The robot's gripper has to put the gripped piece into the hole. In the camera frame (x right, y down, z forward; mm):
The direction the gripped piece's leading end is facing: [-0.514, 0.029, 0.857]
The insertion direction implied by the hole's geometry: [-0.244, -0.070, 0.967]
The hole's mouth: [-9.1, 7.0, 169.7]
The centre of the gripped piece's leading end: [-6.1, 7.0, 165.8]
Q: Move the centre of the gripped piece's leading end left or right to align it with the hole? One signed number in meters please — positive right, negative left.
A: -0.0020
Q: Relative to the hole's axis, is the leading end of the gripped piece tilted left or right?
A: left
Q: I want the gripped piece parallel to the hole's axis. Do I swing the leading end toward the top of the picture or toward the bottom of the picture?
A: up
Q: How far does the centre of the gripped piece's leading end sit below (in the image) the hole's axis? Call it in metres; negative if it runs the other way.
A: -0.0002
